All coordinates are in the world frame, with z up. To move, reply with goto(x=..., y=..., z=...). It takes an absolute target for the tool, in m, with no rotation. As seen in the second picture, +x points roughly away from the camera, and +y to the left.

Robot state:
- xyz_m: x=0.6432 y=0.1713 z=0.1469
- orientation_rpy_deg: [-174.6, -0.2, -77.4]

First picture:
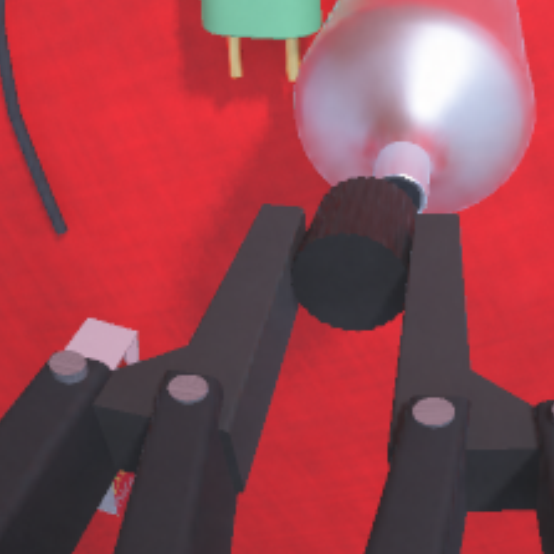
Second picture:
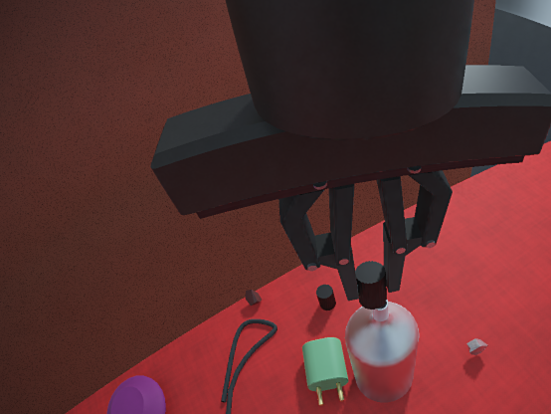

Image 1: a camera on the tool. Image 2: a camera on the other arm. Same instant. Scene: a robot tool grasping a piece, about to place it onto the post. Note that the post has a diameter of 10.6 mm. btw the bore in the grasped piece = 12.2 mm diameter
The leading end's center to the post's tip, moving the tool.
goto(x=0.6445, y=0.1672, z=0.1392)
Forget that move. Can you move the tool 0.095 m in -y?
goto(x=0.6432, y=0.0763, z=0.1469)
